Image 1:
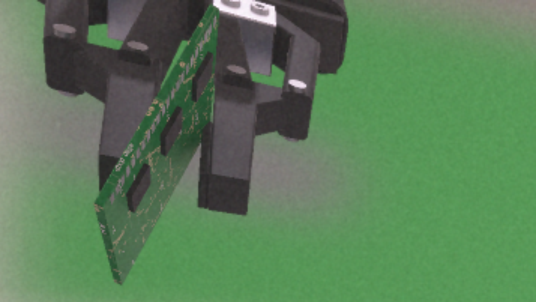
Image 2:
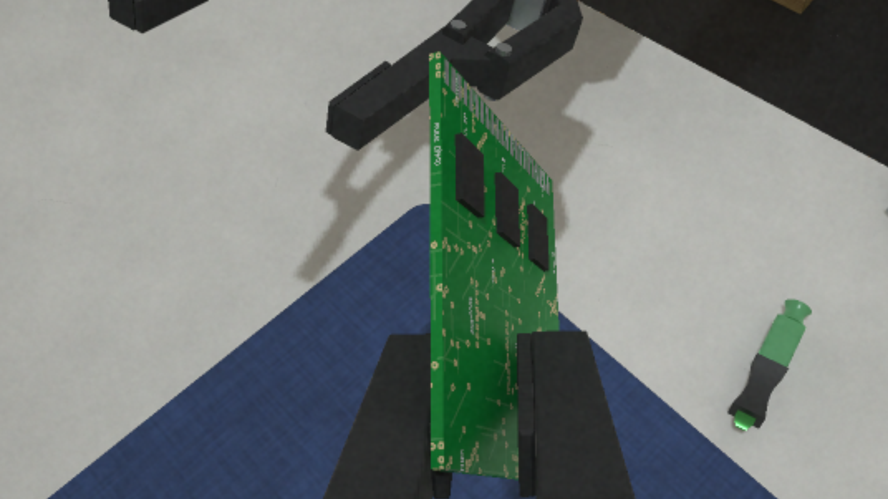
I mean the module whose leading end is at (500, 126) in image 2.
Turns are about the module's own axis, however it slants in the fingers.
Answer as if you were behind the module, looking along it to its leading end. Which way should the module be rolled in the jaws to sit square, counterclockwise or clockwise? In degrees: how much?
clockwise, 20 degrees
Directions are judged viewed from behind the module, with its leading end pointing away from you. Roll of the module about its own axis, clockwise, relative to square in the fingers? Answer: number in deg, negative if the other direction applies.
-20
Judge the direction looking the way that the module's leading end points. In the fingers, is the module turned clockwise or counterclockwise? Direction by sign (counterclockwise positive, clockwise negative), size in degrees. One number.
20
